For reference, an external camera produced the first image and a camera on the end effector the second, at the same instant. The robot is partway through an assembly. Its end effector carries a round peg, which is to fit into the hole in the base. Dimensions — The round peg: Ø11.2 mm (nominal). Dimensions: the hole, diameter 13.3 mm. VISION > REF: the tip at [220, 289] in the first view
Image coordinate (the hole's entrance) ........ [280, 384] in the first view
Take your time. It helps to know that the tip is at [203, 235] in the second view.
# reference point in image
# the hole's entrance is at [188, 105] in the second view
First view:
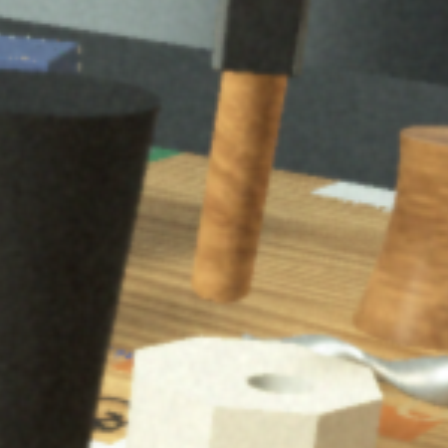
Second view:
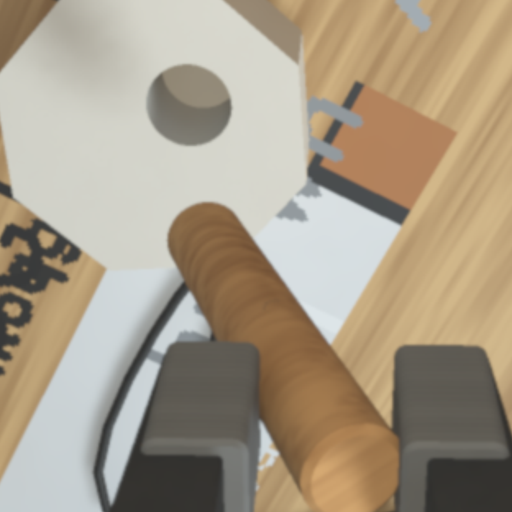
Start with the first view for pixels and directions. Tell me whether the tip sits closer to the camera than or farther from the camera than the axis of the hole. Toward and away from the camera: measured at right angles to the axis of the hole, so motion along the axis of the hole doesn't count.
Closer

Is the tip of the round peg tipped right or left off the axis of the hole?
Left

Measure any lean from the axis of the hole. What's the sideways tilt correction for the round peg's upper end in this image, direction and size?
Left, 3°

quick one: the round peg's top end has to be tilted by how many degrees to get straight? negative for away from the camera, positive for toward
-19°

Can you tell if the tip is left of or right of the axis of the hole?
Left

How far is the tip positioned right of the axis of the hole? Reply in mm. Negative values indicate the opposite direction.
-13.6
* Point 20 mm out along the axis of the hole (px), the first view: [293, 284]
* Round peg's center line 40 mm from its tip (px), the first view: [250, 102]
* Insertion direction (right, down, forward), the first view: [-0.05, 0.93, 0.37]
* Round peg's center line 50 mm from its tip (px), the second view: [307, 399]
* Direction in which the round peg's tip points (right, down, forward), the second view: [-0.33, -0.36, 0.87]
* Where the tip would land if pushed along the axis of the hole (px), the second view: [215, 188]
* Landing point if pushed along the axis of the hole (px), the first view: [208, 382]

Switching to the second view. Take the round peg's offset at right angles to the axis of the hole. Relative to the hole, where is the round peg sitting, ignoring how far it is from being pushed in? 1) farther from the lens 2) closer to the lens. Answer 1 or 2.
1
